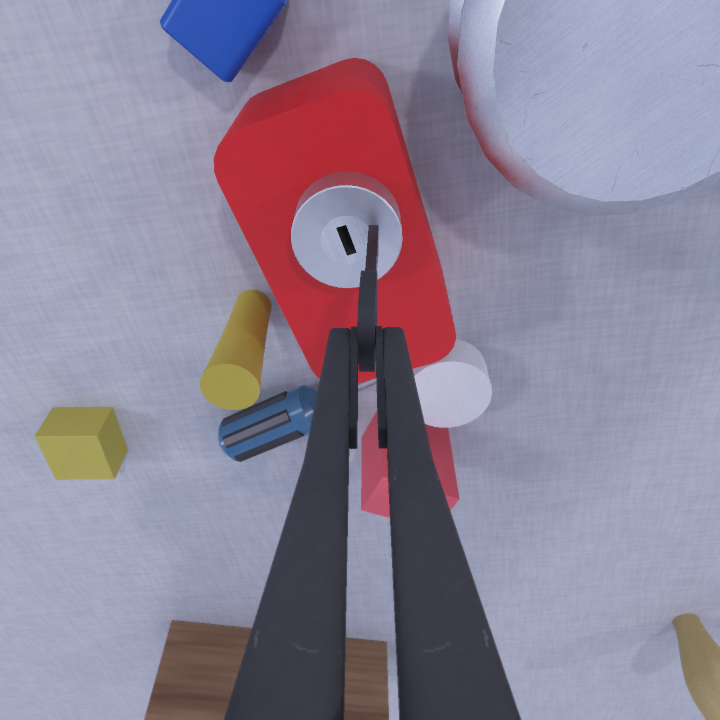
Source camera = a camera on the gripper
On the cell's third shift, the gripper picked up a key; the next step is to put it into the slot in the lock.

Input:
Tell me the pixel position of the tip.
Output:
(374, 232)
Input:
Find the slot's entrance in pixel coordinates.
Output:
(346, 240)
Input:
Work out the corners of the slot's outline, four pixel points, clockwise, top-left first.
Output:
(336, 227), (346, 224), (356, 252), (347, 255)
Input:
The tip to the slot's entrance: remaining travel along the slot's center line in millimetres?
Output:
1.5 mm
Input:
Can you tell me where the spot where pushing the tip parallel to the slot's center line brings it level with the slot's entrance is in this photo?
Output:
(374, 230)
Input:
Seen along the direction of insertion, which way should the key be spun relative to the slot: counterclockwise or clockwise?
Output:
It should be spun counterclockwise.
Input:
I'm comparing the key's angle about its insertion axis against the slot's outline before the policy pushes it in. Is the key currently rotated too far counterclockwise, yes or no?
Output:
No.
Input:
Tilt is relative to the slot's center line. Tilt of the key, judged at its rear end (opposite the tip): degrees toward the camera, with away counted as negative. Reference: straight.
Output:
-10°
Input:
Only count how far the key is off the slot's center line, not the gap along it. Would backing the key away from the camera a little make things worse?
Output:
No
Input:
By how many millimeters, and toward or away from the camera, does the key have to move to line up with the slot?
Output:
3.2 mm away from the camera.
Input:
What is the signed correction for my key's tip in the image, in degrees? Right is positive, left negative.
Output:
-3°
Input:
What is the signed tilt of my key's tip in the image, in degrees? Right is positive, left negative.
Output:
3°
